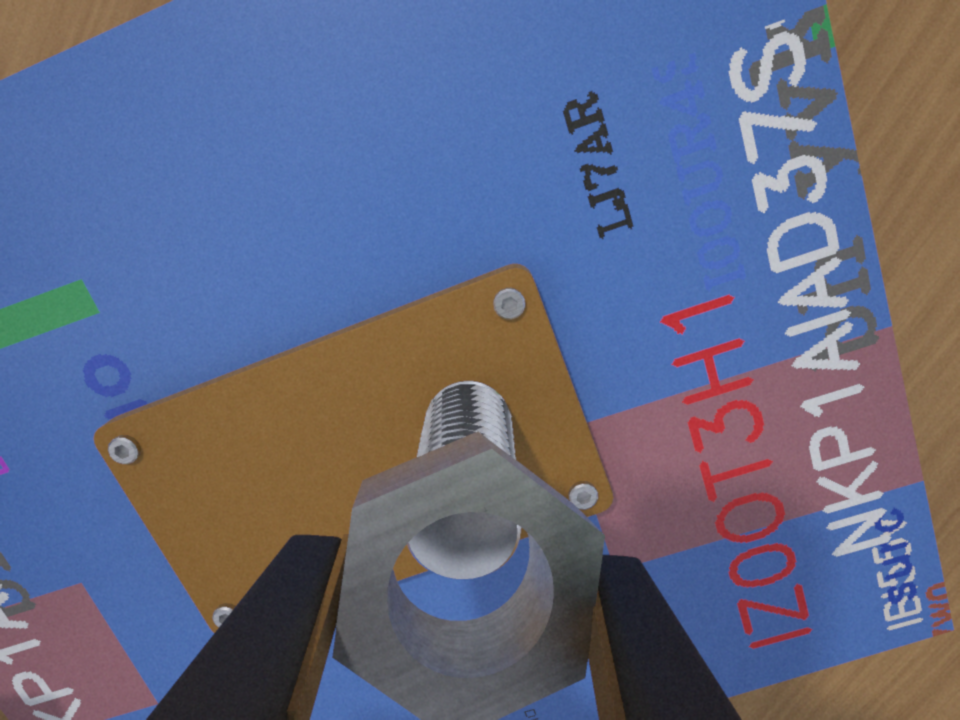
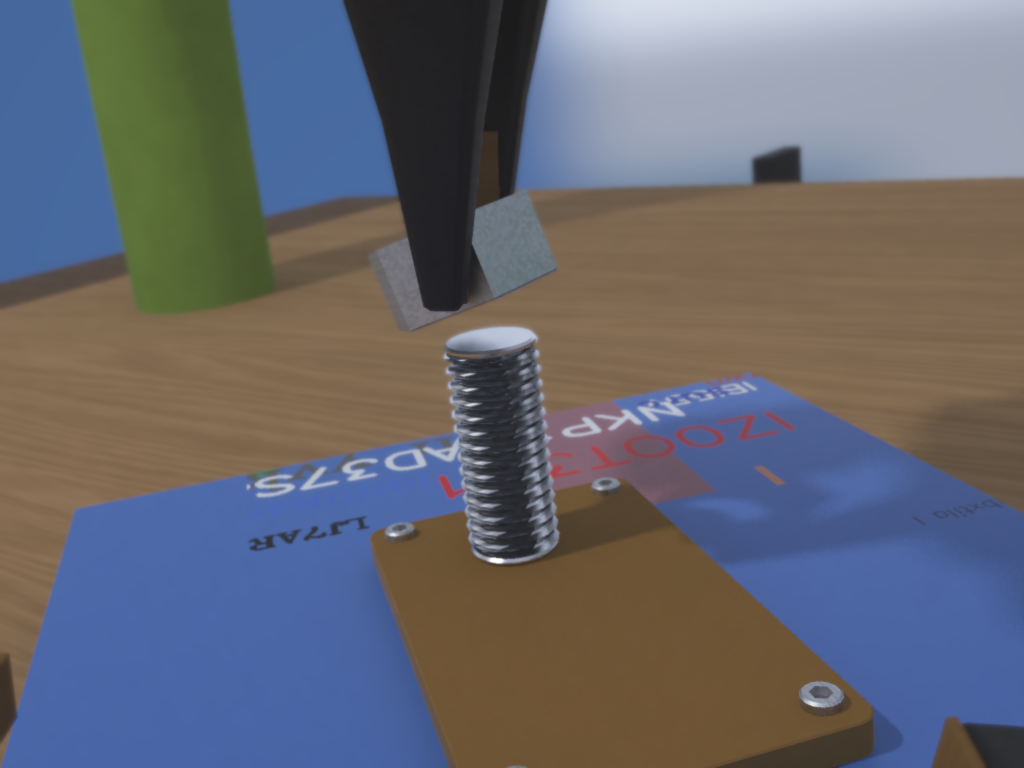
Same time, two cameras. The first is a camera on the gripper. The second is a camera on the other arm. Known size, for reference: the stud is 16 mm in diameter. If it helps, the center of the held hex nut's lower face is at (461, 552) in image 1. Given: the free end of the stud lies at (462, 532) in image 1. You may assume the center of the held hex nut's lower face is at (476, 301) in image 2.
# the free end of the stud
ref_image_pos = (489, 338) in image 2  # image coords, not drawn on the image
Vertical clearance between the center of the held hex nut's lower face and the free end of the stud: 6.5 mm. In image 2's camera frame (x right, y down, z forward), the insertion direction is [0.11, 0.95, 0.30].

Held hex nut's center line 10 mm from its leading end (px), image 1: (468, 582)
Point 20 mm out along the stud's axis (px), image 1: (456, 641)
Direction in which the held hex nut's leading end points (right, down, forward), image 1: [-0.11, -0.02, 0.99]
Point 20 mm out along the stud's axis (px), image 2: (474, 218)
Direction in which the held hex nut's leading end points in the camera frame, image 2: [0.38, 0.91, 0.14]
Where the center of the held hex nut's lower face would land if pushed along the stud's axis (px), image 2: (481, 339)
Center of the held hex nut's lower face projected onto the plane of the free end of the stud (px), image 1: (463, 522)

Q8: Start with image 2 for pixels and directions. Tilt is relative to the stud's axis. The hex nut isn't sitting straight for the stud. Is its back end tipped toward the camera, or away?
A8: Away

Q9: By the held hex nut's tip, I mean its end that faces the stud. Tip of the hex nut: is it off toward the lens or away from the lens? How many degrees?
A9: Toward the lens, 9°

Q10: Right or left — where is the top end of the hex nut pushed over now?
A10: It is pushed over to the left.

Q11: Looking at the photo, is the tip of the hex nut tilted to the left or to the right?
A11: To the right.

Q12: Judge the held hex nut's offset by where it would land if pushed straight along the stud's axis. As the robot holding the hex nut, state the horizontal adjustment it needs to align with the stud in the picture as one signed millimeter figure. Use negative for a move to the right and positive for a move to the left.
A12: -1.3 mm

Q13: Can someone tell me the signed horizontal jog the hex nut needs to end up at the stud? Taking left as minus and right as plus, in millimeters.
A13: +1.3 mm

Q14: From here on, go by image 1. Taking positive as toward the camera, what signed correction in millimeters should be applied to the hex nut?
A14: -1.4 mm

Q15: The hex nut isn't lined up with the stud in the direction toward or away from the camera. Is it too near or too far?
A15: Too near
